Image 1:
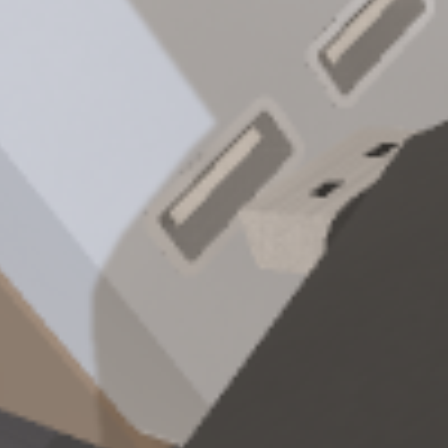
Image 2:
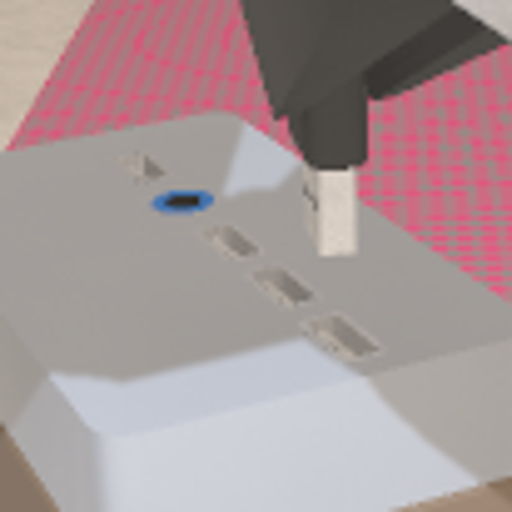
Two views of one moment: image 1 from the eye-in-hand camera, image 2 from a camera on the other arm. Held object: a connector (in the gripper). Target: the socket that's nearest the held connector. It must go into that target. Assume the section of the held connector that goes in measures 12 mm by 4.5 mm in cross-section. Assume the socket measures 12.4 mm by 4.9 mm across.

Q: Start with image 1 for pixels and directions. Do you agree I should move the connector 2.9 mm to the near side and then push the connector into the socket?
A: No. That move goes the wrong way. Swing the connector's tail end 2.8° to the near side, pivoting on its tip. Twist it 16.0° counterclockwise, as seen from its tail end. Shift the connector 2.9 mm to the far side. Then push it straight in.
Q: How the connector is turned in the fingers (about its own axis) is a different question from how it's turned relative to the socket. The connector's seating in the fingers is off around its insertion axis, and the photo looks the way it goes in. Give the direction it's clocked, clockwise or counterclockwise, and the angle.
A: clockwise, 16.1°
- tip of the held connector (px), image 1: (310, 194)
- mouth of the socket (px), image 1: (228, 183)
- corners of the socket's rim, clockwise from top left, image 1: (264, 106), (295, 150), (190, 265), (155, 219)
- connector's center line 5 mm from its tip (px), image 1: (357, 198)
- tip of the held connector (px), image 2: (330, 240)
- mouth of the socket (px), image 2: (342, 336)
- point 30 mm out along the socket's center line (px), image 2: (334, 119)
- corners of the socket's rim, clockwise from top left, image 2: (305, 323), (337, 315), (380, 350), (346, 359)
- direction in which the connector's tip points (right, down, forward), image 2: [0.04, 0.96, 0.28]
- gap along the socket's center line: 14.8 mm
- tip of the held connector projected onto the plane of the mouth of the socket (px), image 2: (334, 346)
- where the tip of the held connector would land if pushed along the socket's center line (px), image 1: (196, 182)
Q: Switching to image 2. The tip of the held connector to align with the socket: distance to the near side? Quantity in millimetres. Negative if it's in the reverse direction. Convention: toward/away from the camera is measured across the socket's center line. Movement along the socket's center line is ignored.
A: -2.7
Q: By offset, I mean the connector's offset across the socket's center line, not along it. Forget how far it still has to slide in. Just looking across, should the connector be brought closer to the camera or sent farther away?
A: farther away
